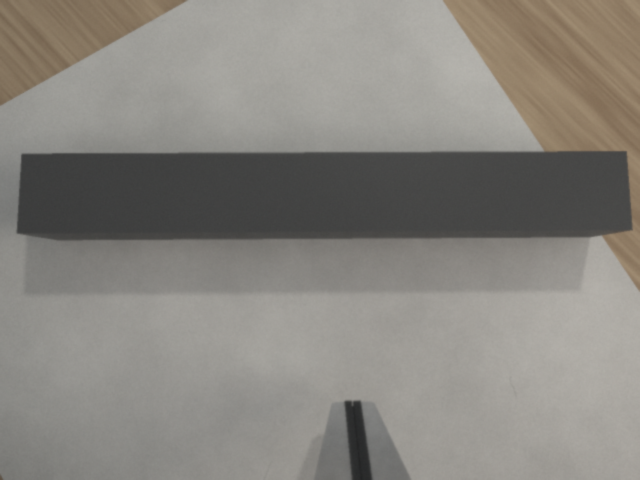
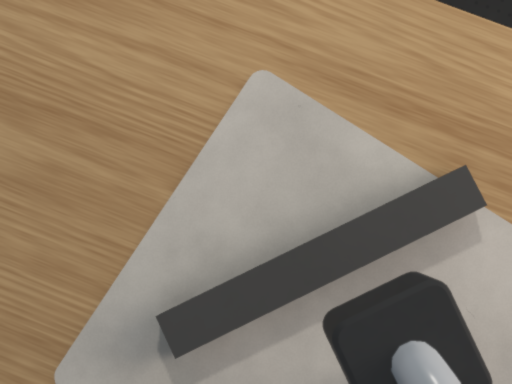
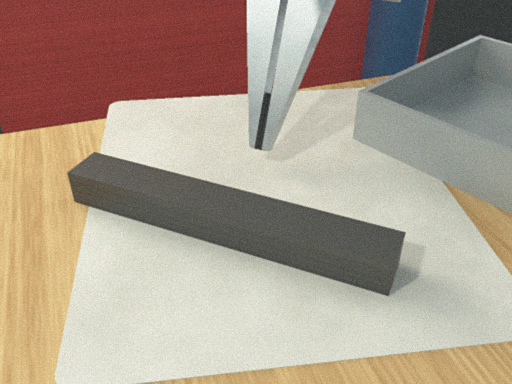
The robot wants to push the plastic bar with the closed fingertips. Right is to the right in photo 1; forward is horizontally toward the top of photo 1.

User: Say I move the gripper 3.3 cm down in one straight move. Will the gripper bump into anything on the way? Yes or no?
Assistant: Yes
